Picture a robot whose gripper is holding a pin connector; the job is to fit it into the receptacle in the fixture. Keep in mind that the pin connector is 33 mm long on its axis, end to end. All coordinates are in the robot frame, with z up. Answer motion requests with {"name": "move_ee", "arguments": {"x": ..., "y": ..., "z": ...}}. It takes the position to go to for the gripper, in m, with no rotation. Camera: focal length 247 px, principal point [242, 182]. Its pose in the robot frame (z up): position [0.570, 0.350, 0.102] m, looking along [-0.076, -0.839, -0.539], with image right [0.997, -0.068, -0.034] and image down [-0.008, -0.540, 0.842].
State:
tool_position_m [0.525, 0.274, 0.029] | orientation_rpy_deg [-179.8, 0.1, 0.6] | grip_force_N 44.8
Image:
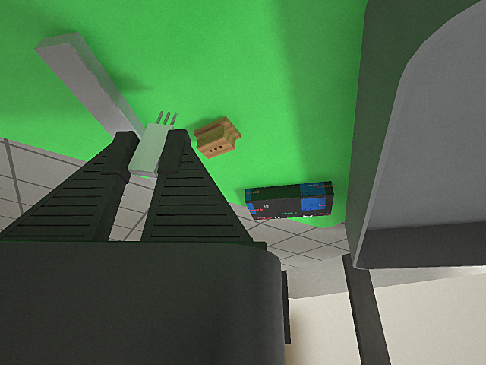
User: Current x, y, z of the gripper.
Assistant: [0.525, 0.274, 0.029]

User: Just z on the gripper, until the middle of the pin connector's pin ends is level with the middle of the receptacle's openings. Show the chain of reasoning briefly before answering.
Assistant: Now at [0.525, 0.274, 0.029]
Move by [0.000, 0.000, -0.002]
x: 0.525 + 0.000 = 0.525
y: 0.274 + 0.000 = 0.274
z: 0.029 - 0.002 = 0.027
Answer: {"name": "move_ee", "arguments": {"x": 0.525, "y": 0.274, "z": 0.027}}
